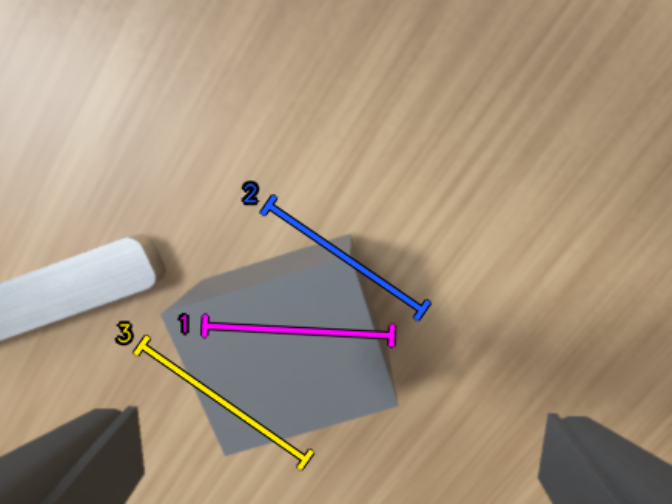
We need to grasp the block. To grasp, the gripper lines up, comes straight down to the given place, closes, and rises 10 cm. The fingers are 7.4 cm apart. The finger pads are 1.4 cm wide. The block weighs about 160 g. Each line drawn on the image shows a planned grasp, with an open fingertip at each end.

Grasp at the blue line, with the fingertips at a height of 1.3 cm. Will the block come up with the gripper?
No.
